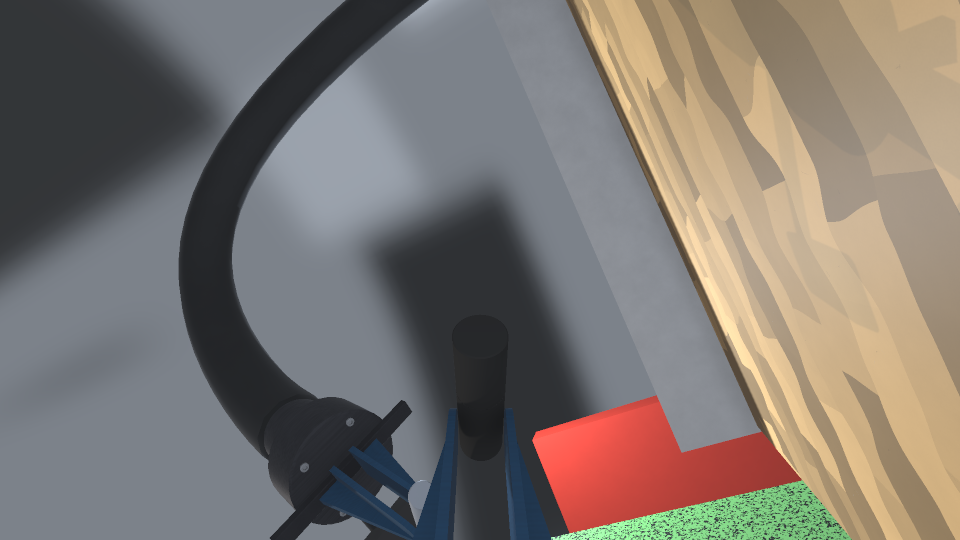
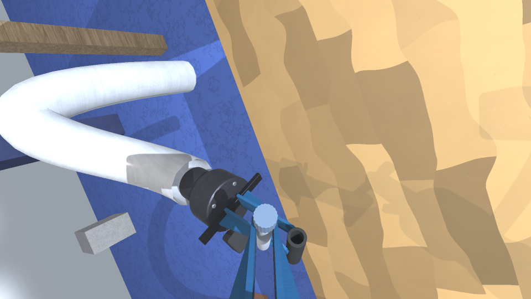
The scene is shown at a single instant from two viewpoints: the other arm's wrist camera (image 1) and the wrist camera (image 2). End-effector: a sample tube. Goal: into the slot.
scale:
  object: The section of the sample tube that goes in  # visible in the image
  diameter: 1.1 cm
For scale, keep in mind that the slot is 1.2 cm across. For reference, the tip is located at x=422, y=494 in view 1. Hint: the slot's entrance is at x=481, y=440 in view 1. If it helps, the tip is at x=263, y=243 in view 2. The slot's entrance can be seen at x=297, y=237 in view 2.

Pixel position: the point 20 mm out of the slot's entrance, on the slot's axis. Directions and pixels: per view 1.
x=481, y=462

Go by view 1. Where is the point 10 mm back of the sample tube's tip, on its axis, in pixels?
x=423, y=501

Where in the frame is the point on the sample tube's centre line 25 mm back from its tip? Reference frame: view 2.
x=263, y=237

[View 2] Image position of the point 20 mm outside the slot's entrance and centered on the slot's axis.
x=298, y=229

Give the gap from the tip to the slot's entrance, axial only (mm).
4

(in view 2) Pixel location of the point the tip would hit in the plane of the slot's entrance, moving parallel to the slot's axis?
x=263, y=245

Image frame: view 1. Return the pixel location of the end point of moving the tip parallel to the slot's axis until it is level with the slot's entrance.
x=421, y=490

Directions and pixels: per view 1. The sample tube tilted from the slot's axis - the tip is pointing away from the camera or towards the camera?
Towards

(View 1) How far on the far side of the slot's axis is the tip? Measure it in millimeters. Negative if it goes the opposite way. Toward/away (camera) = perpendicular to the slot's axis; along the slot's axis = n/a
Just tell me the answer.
-16

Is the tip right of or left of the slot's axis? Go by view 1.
Left

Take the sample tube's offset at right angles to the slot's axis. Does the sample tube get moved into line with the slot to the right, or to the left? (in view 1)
right

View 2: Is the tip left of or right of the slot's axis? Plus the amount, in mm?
29 mm left

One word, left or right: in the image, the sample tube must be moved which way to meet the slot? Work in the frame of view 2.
right
